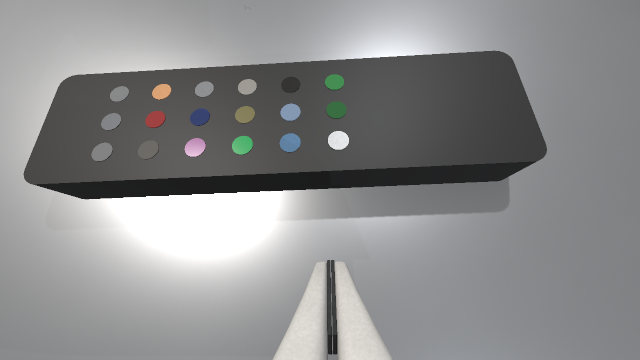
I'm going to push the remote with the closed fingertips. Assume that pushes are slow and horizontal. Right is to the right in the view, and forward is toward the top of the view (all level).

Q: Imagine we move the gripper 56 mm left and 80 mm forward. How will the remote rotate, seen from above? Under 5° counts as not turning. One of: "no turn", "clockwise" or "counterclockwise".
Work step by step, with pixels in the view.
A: The push goes from [330, 268] to [202, 77].
In the view, it goes mostly up.
The center of mass is at [283, 127]. Projected to the push's height, it's at [285, 132].
The push's line passes left of the center of mass.
Pushing up, left of the center of mass, turns it clockwise.
Answer: clockwise
